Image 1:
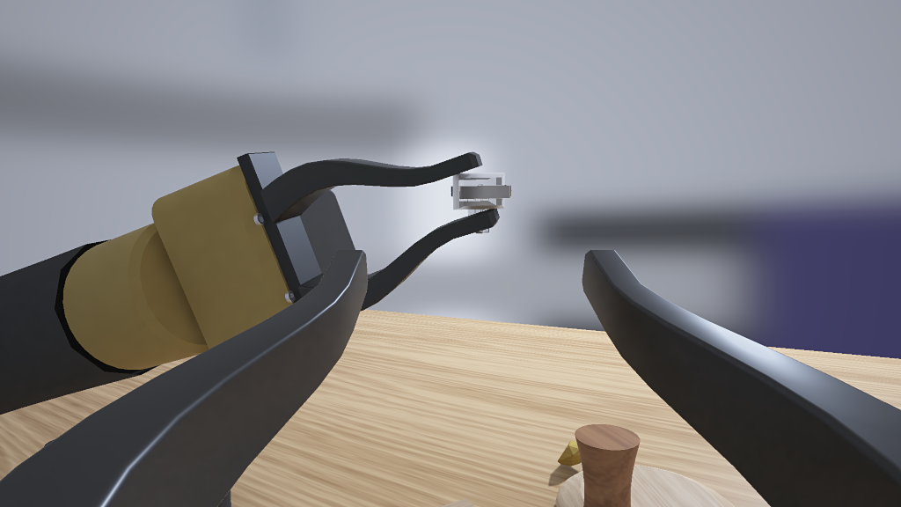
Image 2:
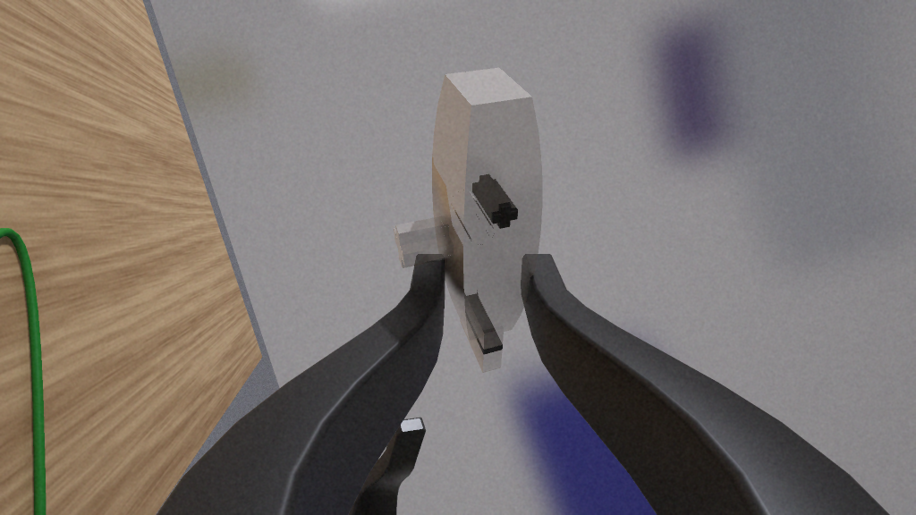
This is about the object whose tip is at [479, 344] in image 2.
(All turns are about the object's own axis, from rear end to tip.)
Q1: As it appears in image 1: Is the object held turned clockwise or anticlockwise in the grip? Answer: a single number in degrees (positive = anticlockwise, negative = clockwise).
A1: -18
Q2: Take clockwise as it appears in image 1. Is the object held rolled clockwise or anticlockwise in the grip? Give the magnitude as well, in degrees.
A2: Clockwise, 18°
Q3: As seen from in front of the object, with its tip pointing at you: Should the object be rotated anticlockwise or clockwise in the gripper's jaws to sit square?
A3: Anticlockwise
